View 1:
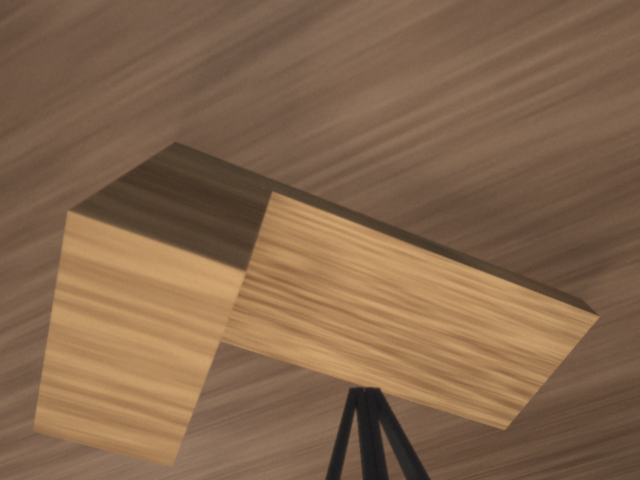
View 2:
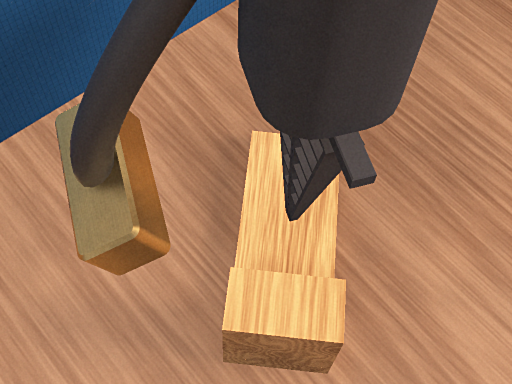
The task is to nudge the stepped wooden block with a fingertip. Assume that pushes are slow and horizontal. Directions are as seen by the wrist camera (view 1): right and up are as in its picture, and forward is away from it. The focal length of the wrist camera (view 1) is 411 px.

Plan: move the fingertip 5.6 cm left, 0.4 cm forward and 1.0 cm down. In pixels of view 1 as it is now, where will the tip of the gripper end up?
(128, 427)

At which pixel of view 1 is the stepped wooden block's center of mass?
(281, 301)

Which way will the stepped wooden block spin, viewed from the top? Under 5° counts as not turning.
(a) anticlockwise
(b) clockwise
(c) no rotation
b

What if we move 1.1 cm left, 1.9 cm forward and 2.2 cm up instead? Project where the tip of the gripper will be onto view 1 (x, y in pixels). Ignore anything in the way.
(316, 289)

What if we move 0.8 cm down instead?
(363, 429)
